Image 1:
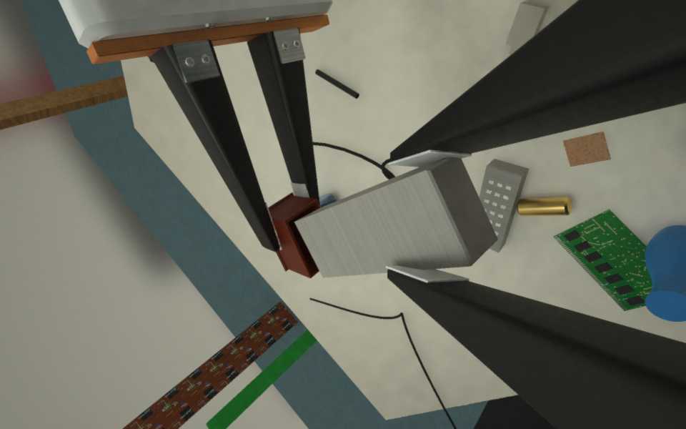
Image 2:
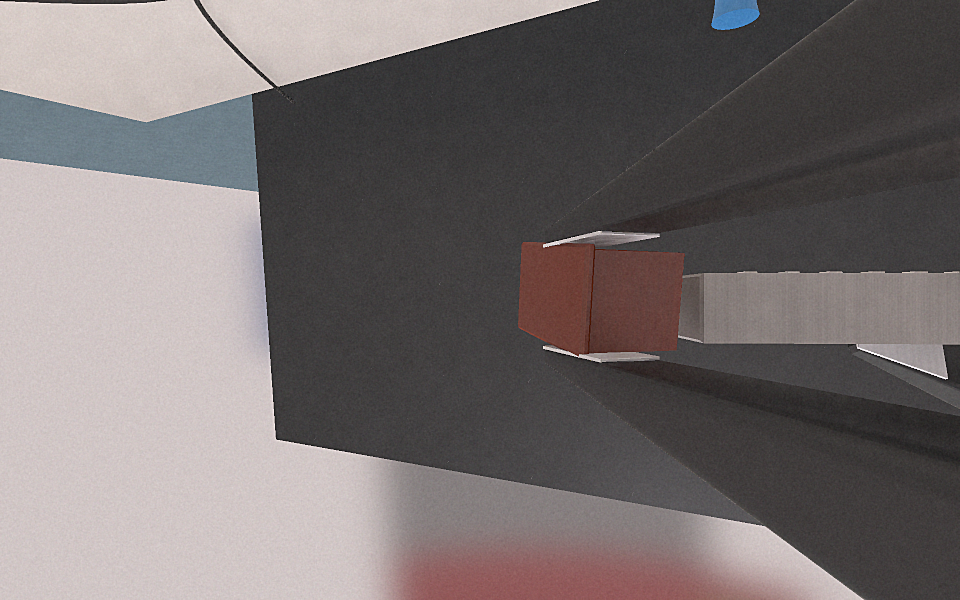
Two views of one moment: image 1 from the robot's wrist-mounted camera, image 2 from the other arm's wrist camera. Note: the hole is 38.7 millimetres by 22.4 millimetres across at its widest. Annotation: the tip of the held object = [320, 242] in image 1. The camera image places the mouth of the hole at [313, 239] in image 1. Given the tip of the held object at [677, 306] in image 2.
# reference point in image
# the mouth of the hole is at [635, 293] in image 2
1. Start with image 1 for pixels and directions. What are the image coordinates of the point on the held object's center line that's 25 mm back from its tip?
[344, 236]
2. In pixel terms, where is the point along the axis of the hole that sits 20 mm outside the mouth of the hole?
[334, 244]
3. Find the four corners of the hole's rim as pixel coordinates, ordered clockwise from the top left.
[287, 222], [315, 203], [336, 253], [312, 274]
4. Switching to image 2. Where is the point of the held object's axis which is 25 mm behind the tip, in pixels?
[758, 307]
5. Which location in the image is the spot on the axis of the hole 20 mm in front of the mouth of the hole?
[689, 293]
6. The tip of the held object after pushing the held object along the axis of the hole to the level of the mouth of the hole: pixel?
[640, 307]
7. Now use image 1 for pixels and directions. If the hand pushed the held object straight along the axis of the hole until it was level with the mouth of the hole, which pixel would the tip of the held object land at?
[307, 238]
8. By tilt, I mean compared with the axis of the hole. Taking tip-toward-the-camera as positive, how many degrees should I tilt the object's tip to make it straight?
12.2 degrees
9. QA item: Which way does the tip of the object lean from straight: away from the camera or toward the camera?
The tip leans 12.2° away from the camera.
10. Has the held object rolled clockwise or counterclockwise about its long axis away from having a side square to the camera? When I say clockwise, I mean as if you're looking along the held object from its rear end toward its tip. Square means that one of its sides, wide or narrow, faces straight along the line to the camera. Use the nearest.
Counterclockwise
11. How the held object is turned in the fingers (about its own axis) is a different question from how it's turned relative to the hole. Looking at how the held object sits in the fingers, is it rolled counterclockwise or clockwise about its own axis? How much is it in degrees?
Counterclockwise, 26.0 degrees
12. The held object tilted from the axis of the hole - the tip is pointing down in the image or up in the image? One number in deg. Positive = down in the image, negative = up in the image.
14.4
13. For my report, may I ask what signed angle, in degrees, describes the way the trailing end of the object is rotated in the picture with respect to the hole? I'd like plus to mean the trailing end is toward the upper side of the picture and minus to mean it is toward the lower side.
+14.4°
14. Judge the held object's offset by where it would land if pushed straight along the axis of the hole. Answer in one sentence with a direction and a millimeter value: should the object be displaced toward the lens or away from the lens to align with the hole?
It should be displaced 4.8 mm away from the lens.
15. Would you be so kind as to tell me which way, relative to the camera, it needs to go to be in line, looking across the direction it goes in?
Away from the camera
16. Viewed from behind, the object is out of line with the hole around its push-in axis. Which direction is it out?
Clockwise
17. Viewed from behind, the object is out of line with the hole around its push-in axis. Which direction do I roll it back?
Counterclockwise
